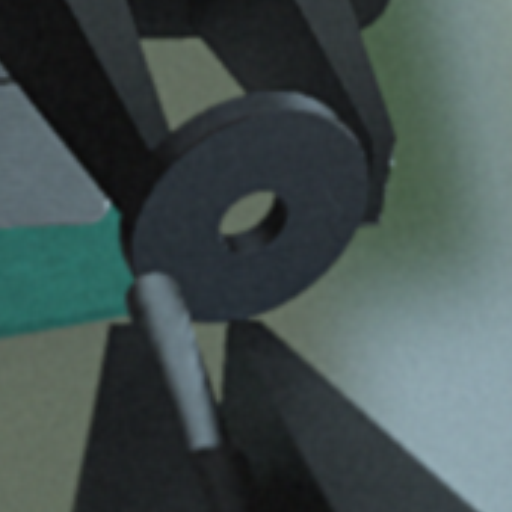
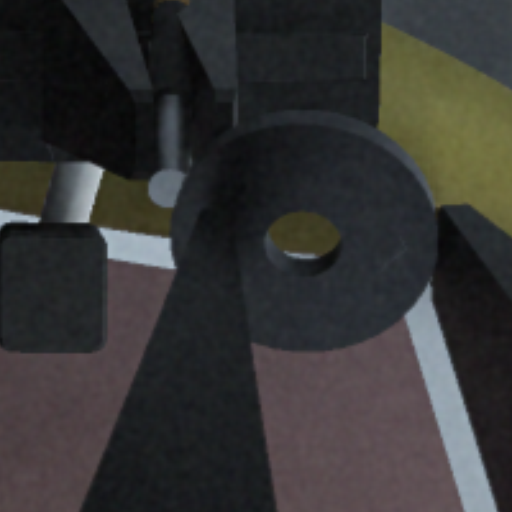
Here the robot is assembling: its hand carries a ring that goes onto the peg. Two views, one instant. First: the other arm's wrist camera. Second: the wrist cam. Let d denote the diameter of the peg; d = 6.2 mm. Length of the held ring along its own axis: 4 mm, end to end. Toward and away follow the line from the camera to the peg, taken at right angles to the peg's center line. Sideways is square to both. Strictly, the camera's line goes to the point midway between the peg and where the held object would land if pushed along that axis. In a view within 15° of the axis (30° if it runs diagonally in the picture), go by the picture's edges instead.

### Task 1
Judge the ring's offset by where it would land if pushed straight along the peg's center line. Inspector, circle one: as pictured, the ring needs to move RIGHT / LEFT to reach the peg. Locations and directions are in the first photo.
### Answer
Left
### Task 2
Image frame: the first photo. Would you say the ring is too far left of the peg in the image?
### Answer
No
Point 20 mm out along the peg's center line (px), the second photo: [169, 263]
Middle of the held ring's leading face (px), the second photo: [305, 227]
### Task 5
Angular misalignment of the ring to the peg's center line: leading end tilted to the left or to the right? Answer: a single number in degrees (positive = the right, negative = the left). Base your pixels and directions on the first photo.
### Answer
8.5
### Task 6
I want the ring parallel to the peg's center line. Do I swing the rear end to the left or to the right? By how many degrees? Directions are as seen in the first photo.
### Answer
8.5° right
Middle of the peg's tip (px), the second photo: [170, 188]
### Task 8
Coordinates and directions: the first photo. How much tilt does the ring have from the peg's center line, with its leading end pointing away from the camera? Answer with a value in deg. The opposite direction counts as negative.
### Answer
3.4
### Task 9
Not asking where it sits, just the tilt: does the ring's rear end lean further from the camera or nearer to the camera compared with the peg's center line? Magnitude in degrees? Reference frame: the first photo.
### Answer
3.4° nearer
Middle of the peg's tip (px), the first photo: [151, 295]
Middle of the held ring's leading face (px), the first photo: [254, 223]
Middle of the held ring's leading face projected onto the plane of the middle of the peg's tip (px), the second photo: [292, 165]
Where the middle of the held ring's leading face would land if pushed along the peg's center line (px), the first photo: [293, 310]
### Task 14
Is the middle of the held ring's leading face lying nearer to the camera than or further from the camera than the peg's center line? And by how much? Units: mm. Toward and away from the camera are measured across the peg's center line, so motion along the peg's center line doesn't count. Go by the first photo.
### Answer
10.1 mm further
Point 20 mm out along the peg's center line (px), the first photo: [119, 193]
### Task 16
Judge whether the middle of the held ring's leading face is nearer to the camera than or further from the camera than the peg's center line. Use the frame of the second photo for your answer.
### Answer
Nearer
